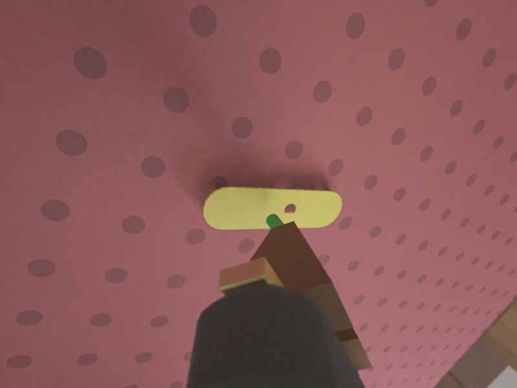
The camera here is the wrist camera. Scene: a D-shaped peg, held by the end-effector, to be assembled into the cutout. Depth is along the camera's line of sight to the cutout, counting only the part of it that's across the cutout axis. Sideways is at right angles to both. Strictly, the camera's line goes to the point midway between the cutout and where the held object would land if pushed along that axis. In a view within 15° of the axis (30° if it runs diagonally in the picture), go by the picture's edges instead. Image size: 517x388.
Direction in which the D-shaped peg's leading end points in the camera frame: [-0.34, -0.43, 0.84]
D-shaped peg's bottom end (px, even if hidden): (271, 219)
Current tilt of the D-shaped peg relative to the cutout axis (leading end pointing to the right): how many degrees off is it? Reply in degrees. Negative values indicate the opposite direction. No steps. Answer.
0
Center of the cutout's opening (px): (290, 209)
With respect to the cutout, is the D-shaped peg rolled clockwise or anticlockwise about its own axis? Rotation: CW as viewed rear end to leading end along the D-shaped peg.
Anticlockwise
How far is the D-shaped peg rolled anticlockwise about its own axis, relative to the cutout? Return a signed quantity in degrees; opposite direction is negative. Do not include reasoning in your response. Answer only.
+38
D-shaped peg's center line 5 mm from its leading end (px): (275, 223)
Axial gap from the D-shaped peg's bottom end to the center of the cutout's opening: 10 mm
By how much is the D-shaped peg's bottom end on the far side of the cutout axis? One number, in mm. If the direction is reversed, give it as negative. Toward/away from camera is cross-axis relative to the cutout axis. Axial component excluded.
-11
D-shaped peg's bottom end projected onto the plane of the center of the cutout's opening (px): (265, 210)
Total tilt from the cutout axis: 0 degrees
